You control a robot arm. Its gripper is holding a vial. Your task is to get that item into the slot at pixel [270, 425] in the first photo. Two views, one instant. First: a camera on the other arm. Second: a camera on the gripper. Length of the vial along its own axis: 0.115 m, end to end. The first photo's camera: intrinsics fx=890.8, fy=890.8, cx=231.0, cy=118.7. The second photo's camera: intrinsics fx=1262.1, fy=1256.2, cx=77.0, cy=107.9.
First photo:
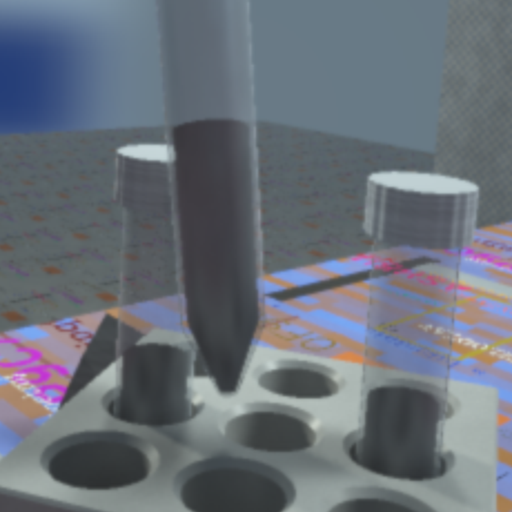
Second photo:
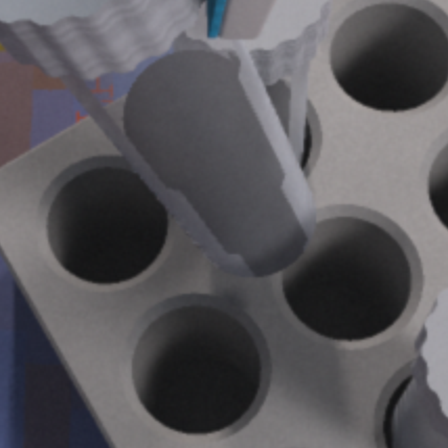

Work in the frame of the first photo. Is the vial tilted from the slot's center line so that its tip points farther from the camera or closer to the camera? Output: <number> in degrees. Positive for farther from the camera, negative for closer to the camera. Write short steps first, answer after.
If it were straight, the vial would be seen about 66° from end-on
It's seen about 60° from end-on
Its upper end leans 66 - 60 = 6° closer to the camera, so its tip points farther from the camera
Answer: 6
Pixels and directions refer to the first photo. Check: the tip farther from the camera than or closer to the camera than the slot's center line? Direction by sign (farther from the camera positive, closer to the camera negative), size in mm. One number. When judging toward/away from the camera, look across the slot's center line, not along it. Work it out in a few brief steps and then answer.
The first photo: tip at (227, 391), slot at (270, 425)
The second photo: tip at (271, 246), slot at (346, 275)
Let g be the gap along the axis, d the offset away from the first photo's camera, and s the offset to the right in the first photo
s ≈ -10.7 mm
In the first photo it looks 6.6 mm out along the axis: 0.9 g + 0.43 d + 0.01 s = 6.6
In the second photo it looks 1.6 mm out along the axis: 0.26 g + 0.84 d - 0.47 s = 1.6
Solving: g = 11.0 mm, d = -7.5 mm
Answer: -7.5
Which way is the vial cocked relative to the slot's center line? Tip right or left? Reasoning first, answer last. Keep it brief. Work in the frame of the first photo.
Tip at (227, 391)
50 mm back along its center line: (214, 187)
If it were straight, that would be at (241, 181)
The difference has a component of 25.7 px left
At about 4.46 px/mm, that's 25.7 / 4.46 = 5.8 mm
Its upper end leans asin(5.8 / 50) = 7° that way, so its tip points right
Answer: right
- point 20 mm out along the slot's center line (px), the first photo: (276, 346)
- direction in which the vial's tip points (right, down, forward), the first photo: [0.06, 0.97, 0.23]
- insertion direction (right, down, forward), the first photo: [-0.06, 0.99, 0.12]
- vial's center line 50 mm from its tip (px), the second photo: (210, 147)
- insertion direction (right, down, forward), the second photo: [0.14, 0.37, 0.92]
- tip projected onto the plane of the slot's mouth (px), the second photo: (271, 263)
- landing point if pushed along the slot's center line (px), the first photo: (225, 436)
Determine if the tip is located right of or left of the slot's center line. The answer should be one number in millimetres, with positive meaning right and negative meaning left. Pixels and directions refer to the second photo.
-12.8
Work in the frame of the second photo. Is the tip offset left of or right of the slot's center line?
left
